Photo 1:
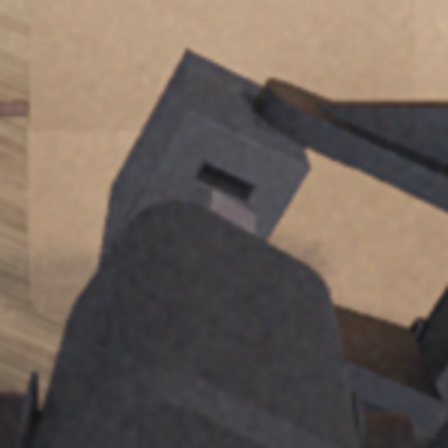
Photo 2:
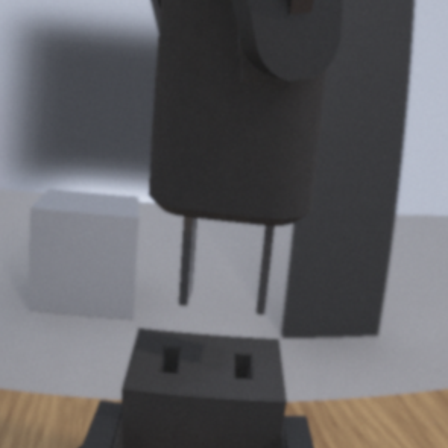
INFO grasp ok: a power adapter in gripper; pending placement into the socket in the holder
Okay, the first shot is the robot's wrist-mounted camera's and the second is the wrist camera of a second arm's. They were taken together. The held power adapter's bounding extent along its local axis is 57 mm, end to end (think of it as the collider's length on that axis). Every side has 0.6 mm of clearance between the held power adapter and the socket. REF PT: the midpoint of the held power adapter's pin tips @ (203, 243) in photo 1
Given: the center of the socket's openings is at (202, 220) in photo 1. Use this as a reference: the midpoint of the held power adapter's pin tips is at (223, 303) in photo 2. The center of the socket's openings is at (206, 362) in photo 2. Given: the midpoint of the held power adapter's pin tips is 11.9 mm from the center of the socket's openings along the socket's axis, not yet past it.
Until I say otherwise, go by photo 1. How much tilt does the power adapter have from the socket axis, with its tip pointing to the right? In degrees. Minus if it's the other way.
2
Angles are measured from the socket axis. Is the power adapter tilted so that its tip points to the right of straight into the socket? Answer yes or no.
yes
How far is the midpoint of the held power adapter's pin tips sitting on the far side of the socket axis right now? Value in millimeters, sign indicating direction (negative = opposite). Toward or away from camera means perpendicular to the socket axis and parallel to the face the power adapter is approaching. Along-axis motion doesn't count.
-2
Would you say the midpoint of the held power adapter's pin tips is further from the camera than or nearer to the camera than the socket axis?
nearer
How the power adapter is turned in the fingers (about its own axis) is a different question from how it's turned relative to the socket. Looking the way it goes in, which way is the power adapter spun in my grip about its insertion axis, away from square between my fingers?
Clockwise
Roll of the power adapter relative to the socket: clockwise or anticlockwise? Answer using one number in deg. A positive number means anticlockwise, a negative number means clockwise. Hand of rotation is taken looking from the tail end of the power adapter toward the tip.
-5
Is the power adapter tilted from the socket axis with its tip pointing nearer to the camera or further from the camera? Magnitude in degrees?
further, 1°
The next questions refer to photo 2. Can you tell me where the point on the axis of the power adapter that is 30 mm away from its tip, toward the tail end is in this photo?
(238, 128)
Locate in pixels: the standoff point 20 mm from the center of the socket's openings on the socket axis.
(214, 262)
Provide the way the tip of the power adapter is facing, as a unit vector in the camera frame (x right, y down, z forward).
[-0.09, 0.99, 0.15]
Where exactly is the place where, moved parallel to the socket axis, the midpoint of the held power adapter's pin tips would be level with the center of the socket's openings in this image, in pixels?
(218, 359)
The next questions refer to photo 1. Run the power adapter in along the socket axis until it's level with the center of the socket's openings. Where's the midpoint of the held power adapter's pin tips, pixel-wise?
(201, 205)
